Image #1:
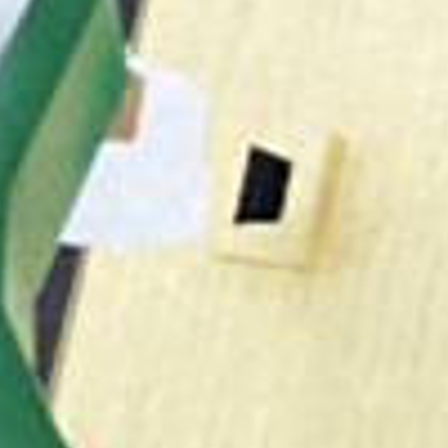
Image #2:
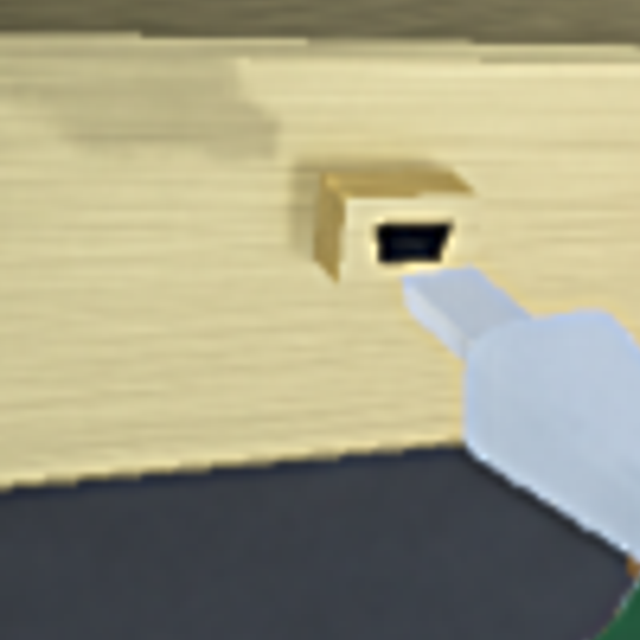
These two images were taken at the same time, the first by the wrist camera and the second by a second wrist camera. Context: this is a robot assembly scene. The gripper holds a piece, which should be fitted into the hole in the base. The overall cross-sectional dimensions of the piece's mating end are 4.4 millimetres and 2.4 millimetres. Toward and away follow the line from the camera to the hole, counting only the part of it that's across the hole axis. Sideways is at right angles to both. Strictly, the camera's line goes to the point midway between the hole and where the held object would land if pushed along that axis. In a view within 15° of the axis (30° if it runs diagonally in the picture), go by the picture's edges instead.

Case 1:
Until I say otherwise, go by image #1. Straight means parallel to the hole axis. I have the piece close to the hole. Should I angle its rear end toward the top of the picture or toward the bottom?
Bottom

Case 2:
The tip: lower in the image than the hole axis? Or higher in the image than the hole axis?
Lower

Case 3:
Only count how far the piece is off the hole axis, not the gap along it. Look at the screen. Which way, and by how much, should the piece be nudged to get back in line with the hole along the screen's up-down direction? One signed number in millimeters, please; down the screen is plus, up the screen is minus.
-3.1 mm
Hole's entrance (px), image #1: [264, 187]
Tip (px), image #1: [185, 205]
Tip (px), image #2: [435, 288]
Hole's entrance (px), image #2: [412, 242]
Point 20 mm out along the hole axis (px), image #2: [547, 374]
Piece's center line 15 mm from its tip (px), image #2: [552, 391]
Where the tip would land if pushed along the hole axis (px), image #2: [369, 223]
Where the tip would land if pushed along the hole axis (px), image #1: [230, 229]

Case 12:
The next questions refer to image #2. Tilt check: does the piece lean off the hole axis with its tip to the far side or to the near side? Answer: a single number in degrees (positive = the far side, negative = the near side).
-1

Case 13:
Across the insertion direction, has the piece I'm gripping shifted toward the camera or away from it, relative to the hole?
It has shifted toward the camera.

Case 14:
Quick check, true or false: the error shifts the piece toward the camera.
True
